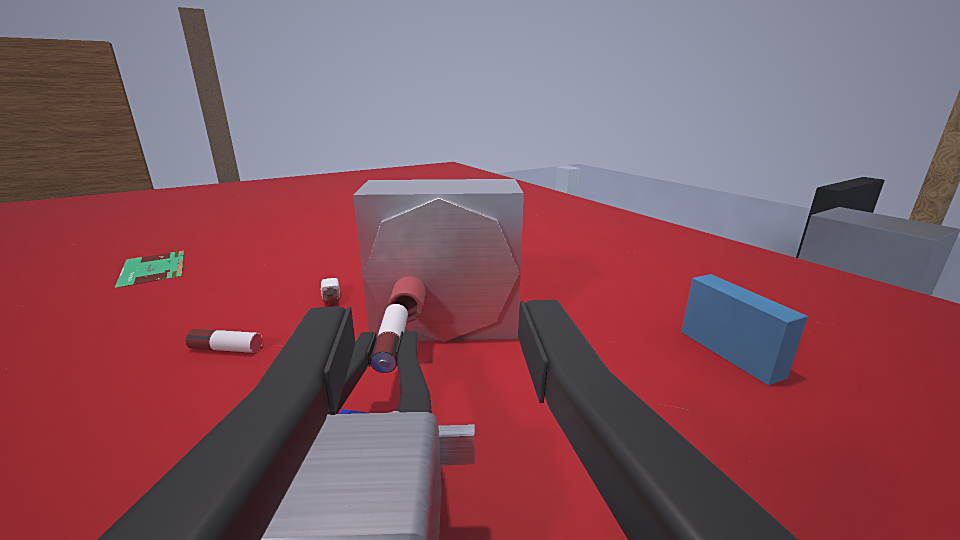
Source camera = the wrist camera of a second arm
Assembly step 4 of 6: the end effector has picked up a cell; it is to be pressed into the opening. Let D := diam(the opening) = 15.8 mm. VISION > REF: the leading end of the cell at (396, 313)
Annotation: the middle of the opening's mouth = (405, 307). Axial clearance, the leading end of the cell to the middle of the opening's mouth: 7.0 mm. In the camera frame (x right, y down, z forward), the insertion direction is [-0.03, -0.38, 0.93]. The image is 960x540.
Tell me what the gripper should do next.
Swing the cell's tail end 2 degrees towards the camera, pivoting on its leading end. Shift the cell 0.0043 m right and 0.0017 m towards the camera. Then guide it straight in.
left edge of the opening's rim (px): (393, 304)
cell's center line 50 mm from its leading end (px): (383, 362)
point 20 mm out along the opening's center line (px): (401, 323)
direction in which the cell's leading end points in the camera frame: [-0.03, -0.42, 0.91]
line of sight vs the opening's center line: 29 degrees
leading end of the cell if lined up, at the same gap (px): (403, 312)
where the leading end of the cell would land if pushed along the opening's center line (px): (398, 308)
